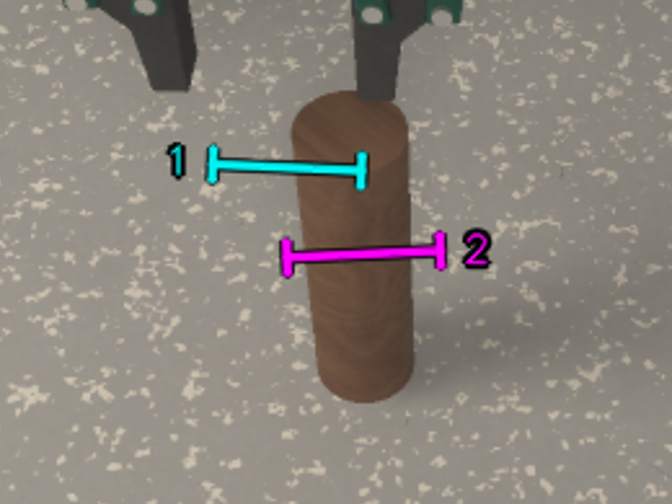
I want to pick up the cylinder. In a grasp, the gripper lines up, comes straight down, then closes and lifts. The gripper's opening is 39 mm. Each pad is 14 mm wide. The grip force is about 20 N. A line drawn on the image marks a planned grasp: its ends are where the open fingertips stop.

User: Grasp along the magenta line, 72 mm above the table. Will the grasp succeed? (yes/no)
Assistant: no
